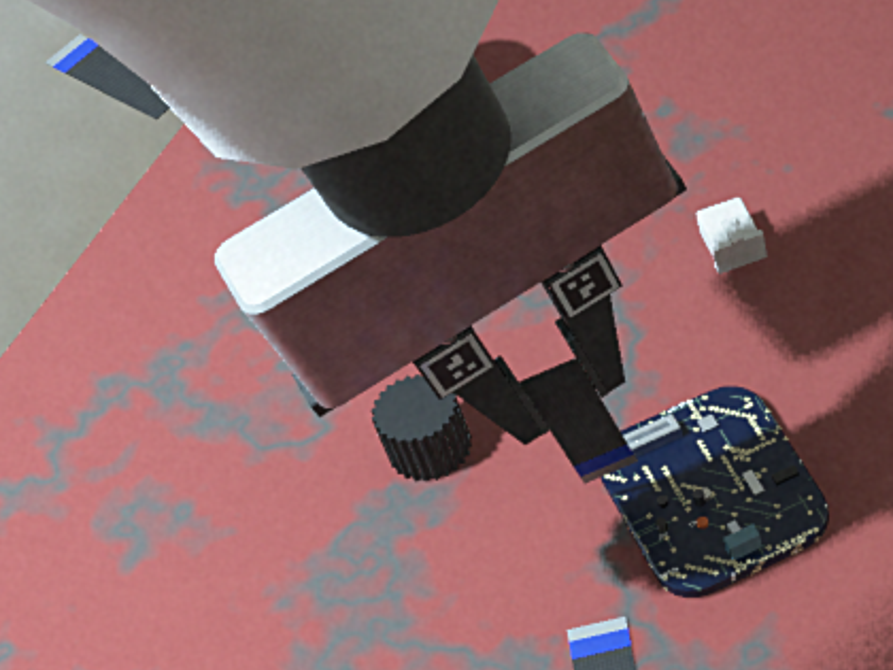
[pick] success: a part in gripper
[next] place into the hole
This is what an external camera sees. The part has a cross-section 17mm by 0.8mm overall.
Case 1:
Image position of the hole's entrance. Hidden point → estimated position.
(642, 434)
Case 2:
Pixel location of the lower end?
(610, 471)
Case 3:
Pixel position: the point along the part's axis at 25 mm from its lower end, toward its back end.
(583, 427)
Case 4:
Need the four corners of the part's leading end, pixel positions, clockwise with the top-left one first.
(583, 482), (637, 459), (637, 461), (584, 484)
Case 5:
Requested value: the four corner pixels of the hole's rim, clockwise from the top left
(614, 445), (668, 420), (670, 424), (616, 448)
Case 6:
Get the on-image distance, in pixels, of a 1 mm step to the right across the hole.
3.3
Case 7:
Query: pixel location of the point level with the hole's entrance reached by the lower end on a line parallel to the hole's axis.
(614, 483)
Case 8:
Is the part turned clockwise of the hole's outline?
Yes.
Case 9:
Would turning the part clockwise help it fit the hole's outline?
No.
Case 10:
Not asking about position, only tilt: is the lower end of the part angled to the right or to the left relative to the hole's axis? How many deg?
Right, 8.9°
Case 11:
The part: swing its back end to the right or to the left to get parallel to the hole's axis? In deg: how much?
Right, 8.9°
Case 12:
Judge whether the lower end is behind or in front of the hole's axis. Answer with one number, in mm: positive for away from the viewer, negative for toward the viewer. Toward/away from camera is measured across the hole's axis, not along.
-15
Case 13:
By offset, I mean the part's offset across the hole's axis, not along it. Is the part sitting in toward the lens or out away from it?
in
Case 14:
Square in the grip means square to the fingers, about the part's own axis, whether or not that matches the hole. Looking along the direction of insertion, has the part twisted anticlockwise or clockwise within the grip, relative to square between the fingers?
clockwise
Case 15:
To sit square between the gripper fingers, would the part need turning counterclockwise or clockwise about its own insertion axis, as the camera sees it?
Counterclockwise
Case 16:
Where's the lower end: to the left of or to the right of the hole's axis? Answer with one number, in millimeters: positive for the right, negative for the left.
-12
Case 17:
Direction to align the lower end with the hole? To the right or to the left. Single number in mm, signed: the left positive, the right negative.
-12
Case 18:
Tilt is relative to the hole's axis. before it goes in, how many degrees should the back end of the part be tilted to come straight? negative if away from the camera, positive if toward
-2.4°
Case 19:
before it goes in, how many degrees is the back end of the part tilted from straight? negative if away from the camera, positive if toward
+2.4°
